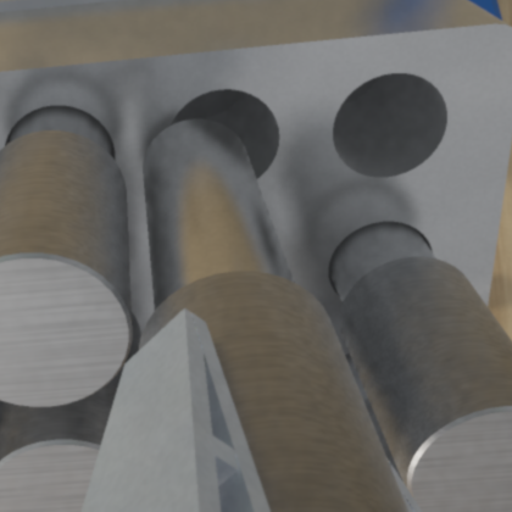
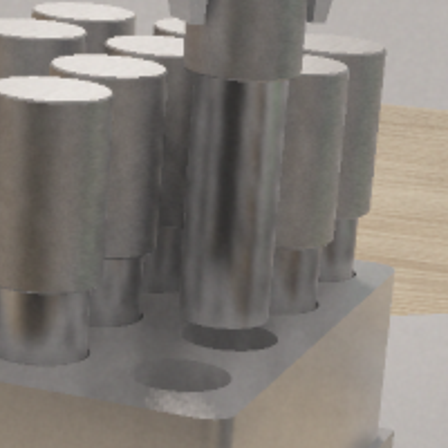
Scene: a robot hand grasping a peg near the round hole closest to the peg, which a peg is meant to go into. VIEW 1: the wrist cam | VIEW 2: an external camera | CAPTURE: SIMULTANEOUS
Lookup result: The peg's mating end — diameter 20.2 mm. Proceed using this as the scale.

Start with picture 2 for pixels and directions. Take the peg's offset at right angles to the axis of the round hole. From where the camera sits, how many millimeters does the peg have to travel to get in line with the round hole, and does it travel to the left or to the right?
2 mm, to the right
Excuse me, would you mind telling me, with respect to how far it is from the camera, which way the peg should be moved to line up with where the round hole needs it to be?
Nearer the camera
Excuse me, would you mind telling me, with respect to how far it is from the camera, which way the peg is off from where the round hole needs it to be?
Too far from the camera
